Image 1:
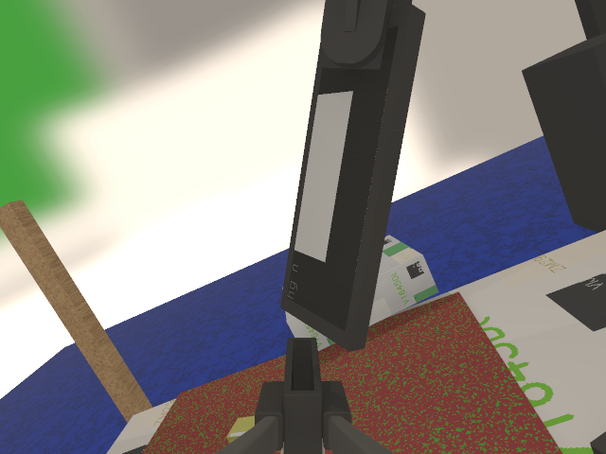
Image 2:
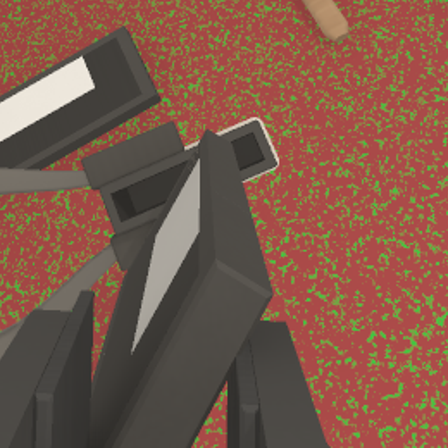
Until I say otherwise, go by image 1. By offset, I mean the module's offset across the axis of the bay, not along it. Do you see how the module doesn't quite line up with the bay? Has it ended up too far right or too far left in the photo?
It's ended up too far right.
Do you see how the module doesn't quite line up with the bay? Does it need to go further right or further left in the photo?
It needs to go further left.
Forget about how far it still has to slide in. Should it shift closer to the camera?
No
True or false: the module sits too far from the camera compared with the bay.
False
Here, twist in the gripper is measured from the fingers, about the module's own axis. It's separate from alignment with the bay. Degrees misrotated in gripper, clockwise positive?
+28°
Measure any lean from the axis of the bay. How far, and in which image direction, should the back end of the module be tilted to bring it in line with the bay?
9° to the left
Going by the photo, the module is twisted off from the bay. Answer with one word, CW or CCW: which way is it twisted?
CCW
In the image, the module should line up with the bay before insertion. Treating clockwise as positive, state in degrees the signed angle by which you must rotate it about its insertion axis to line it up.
+37°
